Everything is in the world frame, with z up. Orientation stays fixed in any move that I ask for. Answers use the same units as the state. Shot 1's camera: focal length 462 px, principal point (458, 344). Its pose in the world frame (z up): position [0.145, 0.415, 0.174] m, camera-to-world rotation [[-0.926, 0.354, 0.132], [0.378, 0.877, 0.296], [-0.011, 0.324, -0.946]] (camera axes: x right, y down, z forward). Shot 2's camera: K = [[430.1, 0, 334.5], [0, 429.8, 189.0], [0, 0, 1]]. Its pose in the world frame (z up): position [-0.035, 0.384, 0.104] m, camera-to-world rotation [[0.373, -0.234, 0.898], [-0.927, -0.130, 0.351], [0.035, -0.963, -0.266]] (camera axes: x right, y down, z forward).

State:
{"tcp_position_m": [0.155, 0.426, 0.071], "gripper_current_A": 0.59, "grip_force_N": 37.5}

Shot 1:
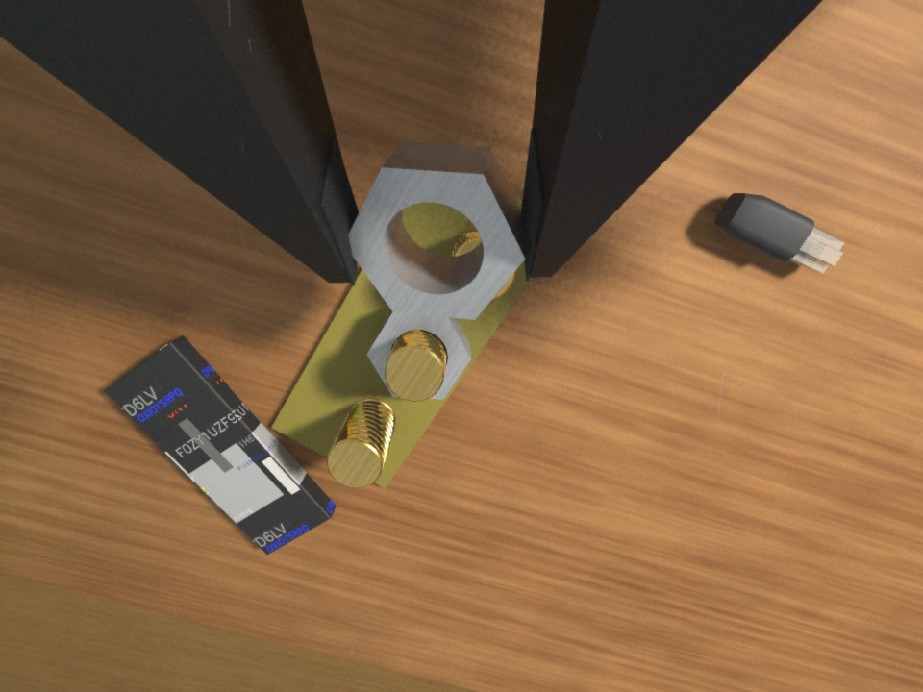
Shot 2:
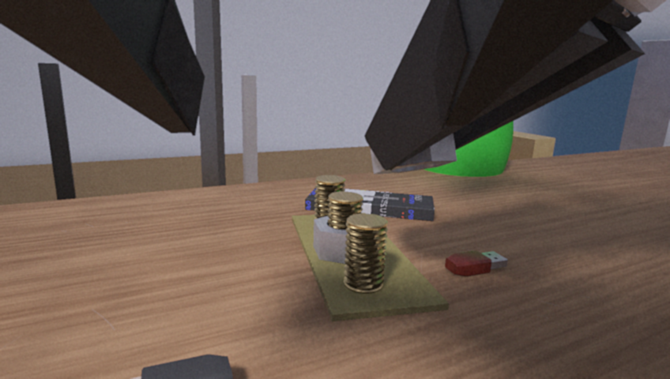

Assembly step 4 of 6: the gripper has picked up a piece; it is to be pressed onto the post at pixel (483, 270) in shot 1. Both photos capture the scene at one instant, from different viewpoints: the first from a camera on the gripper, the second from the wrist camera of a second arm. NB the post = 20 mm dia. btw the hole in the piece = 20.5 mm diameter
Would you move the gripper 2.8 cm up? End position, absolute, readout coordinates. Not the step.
[0.155, 0.426, 0.099]
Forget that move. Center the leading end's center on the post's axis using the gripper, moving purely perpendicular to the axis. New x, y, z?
[0.152, 0.445, 0.071]
